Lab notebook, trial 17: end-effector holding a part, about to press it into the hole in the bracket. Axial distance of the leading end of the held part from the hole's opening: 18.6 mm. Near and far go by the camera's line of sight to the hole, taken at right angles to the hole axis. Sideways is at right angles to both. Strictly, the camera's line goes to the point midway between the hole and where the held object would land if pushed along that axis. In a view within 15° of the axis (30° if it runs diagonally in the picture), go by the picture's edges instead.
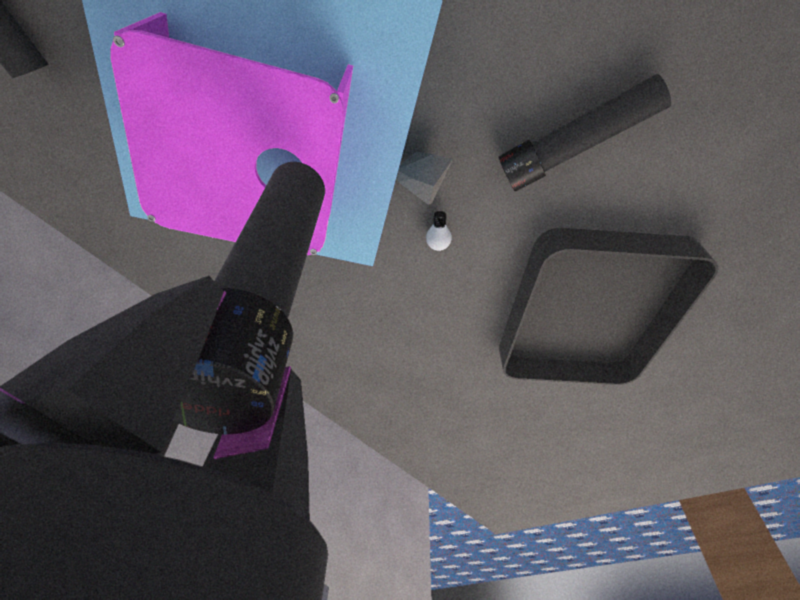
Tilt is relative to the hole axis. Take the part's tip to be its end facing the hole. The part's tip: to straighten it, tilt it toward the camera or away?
Toward, by 2°.

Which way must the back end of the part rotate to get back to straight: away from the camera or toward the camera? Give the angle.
Away from the camera, 2°

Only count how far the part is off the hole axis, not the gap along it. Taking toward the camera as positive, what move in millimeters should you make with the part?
-8.3 mm

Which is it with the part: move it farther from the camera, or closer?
Move it farther from the camera, 8.3 mm.

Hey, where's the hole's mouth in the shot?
(281,173)

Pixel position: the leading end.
(298,187)

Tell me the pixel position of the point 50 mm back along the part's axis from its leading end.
(274,246)

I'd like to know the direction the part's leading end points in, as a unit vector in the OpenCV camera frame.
[0.01, -0.66, 0.75]

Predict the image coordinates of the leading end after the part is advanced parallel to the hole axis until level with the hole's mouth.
(305,170)

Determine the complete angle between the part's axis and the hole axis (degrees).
2°
